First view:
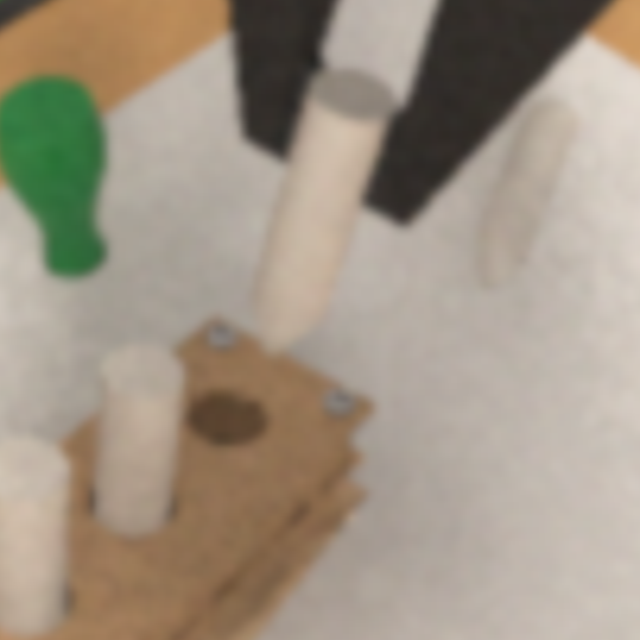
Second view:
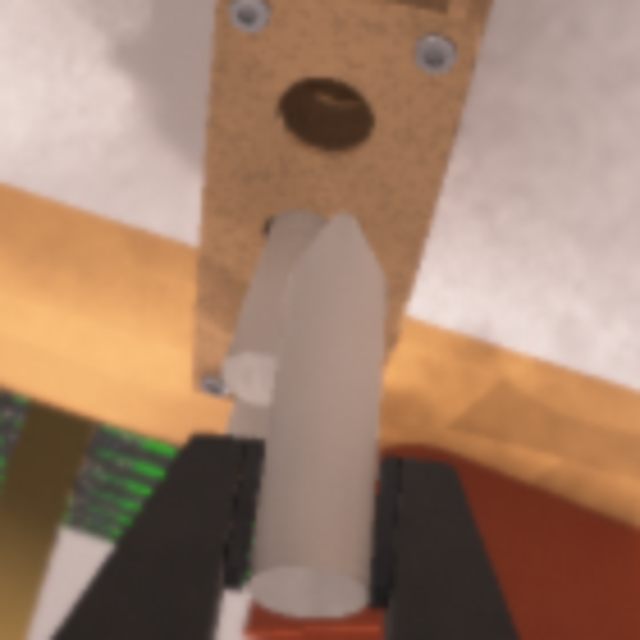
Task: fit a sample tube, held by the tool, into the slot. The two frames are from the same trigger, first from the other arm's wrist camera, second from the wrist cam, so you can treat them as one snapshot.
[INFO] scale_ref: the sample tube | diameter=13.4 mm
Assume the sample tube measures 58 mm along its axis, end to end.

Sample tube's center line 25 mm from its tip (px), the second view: (330, 358)
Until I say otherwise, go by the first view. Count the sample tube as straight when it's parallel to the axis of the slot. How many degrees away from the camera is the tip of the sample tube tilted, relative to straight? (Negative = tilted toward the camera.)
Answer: 4.8°
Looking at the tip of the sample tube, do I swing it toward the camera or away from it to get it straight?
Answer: Toward
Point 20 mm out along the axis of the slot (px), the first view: (238, 339)
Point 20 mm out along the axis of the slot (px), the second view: (298, 198)
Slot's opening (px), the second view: (325, 118)
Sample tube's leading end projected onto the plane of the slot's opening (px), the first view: (257, 435)
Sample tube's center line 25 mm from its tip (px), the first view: (304, 248)
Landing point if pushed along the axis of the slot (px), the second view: (369, 128)
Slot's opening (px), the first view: (226, 416)
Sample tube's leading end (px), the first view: (272, 348)
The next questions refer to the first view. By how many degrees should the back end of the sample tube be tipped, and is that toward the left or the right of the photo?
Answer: 5.3°, toward the left.
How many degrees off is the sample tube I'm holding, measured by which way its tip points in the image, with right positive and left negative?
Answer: -5.3°
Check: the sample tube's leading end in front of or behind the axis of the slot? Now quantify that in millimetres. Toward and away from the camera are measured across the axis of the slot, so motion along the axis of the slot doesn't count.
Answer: 3.7 mm in front
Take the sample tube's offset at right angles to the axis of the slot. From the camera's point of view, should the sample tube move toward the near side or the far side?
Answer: Toward the far side.
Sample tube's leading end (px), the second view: (343, 221)
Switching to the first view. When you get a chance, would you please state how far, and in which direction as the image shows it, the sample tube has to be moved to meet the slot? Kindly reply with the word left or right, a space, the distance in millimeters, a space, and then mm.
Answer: left 6.3 mm
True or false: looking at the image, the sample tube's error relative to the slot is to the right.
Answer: True
